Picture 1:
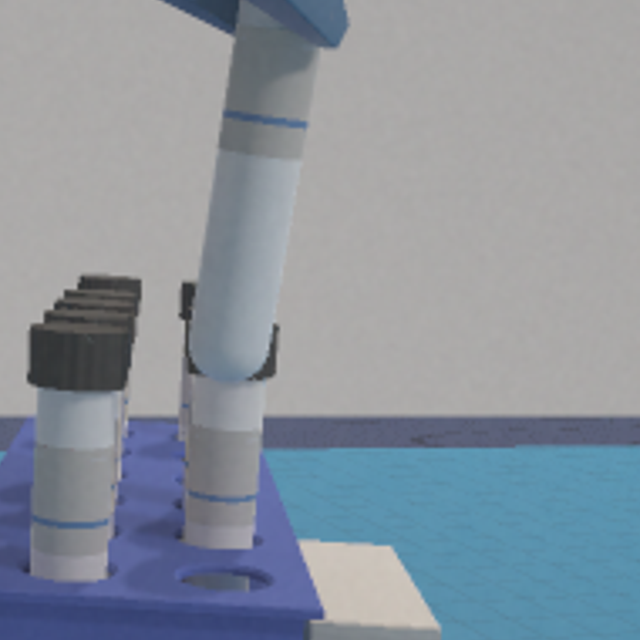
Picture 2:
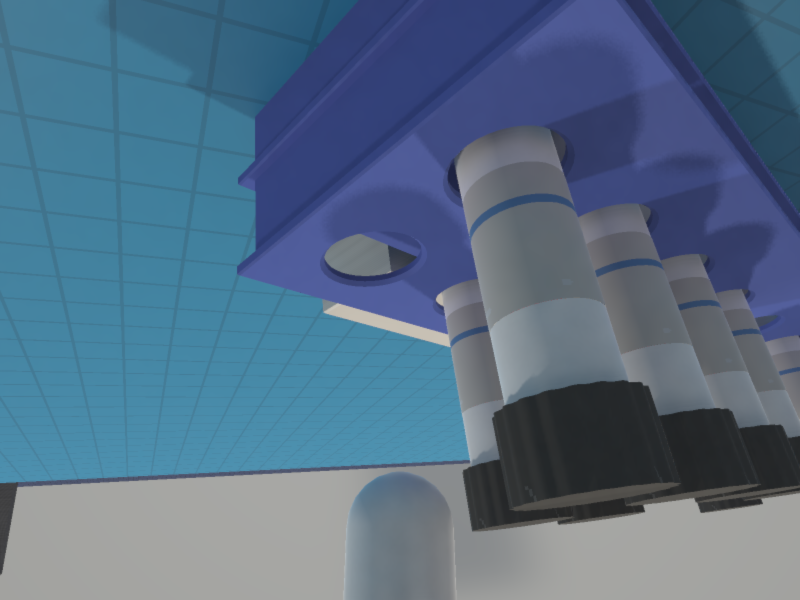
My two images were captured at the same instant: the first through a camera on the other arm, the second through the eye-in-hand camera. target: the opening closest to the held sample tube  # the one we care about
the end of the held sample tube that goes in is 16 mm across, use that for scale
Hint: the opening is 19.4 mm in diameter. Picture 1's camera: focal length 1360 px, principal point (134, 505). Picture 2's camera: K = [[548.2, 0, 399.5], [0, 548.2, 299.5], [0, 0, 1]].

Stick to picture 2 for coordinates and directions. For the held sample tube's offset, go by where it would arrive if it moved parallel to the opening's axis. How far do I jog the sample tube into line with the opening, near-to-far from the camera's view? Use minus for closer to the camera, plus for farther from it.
+4.7 mm
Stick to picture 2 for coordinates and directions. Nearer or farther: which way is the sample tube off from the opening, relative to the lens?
Nearer
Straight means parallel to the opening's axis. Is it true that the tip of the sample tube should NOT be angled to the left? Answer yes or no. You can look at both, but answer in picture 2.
no
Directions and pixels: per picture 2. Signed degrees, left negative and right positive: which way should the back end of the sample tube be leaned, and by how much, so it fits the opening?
+7°
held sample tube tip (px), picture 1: (222, 380)
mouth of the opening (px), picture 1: (224, 576)
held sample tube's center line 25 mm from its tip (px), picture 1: (243, 255)
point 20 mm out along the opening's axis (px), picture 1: (231, 482)
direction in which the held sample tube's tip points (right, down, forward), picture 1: [-0.14, 0.94, 0.31]
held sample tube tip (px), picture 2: (400, 473)
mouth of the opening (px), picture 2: (374, 261)
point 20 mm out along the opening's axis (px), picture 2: (385, 356)
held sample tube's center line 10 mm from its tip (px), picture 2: (400, 543)
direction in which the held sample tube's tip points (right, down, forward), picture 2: [0.00, -0.90, 0.44]
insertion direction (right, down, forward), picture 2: [-0.12, -0.89, 0.44]
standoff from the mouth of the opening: 41.2 mm
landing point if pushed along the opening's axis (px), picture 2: (373, 248)
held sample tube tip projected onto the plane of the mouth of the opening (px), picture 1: (208, 579)
